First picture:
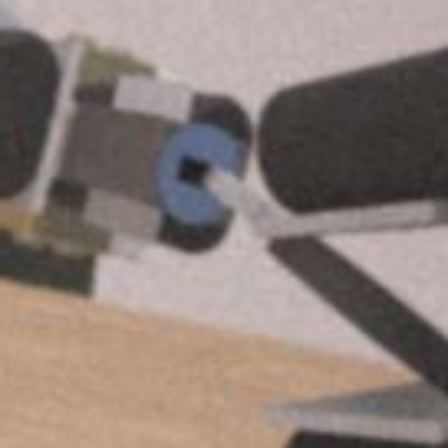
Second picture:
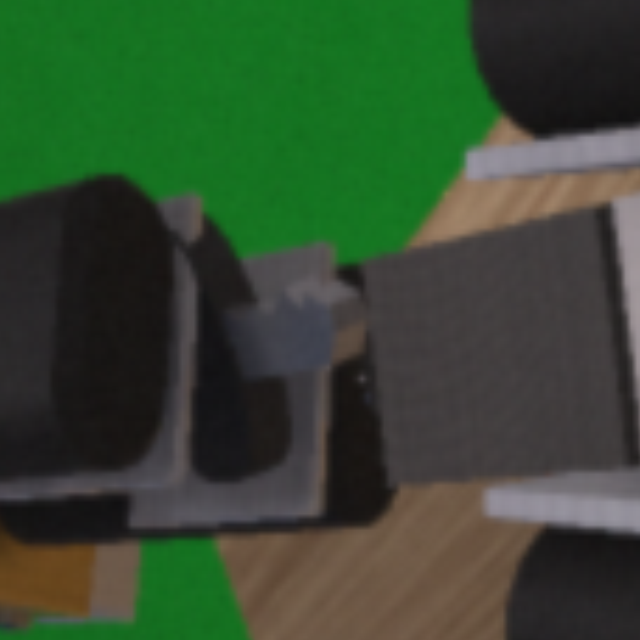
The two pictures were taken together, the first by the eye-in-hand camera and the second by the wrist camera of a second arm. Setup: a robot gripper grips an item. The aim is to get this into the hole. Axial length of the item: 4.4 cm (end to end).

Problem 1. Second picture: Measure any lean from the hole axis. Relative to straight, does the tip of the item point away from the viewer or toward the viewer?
toward
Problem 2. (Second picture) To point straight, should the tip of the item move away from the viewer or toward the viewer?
away
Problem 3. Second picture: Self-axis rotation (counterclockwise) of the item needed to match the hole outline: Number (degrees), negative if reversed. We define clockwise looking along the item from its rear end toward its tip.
13
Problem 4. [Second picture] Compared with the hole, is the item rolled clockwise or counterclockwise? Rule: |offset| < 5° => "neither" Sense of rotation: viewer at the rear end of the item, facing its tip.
clockwise
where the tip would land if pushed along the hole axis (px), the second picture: [428, 296]
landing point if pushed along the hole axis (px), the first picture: [171, 166]
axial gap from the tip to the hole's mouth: 8.9 mm
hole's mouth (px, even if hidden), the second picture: [435, 365]
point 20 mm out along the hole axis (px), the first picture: [303, 199]
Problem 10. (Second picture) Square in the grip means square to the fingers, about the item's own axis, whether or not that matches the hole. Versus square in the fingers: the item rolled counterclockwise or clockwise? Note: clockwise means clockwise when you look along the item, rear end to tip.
clockwise
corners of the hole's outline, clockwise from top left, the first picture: [181, 154], [224, 168], [217, 193], [174, 180]
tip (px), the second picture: [348, 312]
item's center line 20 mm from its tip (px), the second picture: [251, 335]
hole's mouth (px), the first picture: [199, 174]
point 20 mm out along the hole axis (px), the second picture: [263, 391]
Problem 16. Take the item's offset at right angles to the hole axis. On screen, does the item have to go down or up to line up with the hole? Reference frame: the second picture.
Down
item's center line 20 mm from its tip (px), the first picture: [309, 253]
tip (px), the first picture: [213, 176]
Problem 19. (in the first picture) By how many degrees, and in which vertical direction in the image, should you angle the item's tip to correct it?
15° down
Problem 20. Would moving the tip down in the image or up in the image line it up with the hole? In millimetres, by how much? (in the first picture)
down, 0.1 mm
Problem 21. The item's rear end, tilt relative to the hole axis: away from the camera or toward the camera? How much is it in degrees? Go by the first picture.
toward, 1°
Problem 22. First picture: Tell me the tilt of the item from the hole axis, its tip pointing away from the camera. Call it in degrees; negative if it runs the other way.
1
